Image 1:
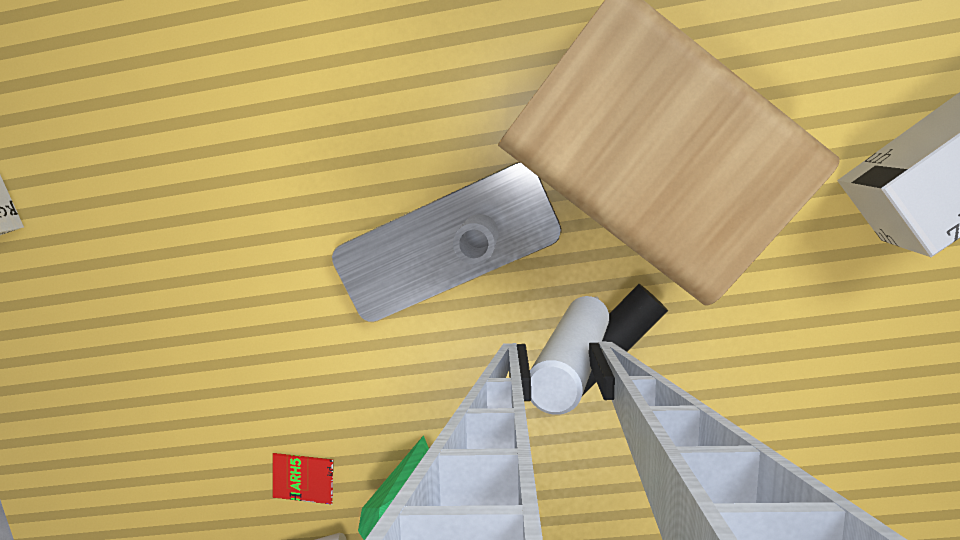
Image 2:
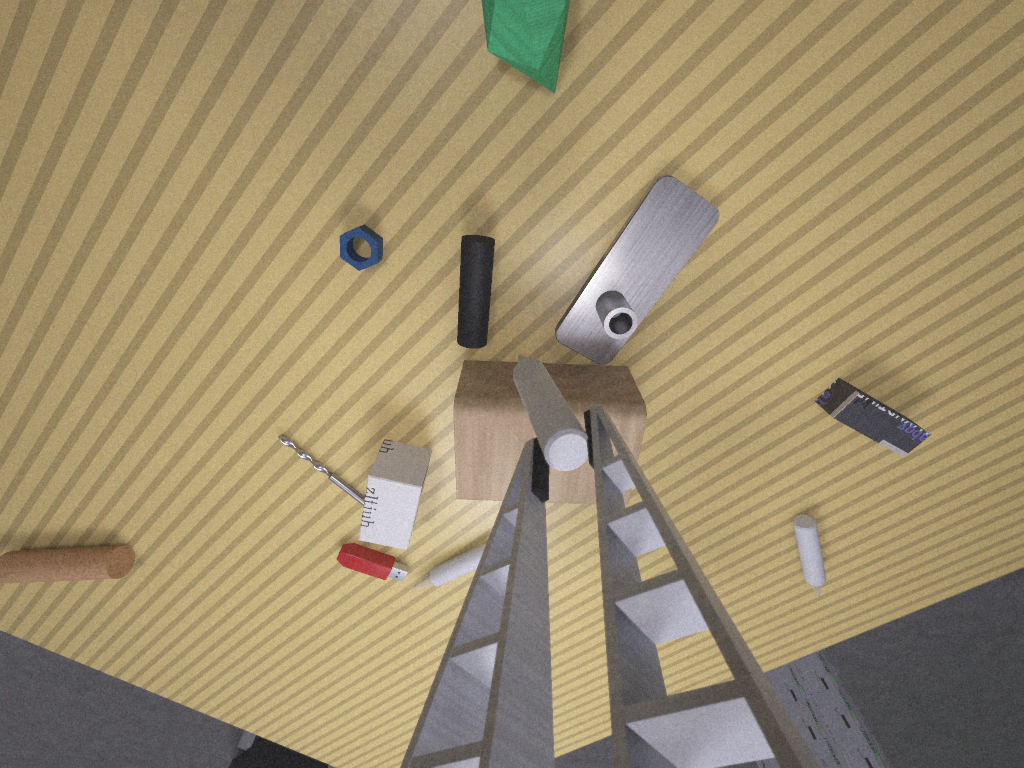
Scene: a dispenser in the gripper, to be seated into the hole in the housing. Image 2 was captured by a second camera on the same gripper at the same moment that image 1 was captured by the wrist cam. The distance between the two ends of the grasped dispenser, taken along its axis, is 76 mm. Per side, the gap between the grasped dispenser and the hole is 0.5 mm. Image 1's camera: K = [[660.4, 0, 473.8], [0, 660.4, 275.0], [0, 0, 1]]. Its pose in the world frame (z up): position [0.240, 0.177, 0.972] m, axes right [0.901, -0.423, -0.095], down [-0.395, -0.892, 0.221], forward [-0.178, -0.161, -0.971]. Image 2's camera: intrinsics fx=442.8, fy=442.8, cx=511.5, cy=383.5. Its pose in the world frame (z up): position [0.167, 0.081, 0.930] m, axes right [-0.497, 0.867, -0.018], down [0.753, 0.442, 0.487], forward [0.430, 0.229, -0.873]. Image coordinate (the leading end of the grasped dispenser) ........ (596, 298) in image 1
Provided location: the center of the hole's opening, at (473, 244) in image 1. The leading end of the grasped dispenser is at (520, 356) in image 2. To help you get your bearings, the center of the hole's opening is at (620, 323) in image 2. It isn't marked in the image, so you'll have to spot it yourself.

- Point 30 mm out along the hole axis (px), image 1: (463, 262)
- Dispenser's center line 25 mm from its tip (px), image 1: (585, 321)
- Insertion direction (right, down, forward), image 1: [0.09, -0.22, 0.97]
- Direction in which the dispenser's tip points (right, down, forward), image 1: [0.29, -0.22, 0.93]
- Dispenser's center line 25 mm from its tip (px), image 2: (531, 378)
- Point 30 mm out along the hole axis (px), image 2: (637, 354)
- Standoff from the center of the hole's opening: 9.9 mm
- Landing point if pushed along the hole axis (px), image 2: (520, 345)
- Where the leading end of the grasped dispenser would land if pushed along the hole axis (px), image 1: (593, 291)

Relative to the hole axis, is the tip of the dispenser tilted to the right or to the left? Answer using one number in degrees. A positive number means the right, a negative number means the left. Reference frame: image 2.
-11

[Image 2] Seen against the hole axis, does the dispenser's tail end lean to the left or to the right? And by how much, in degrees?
11° right

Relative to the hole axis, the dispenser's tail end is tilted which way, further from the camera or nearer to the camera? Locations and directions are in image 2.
Nearer

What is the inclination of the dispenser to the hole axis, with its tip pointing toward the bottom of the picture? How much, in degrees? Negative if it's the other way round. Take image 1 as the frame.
0
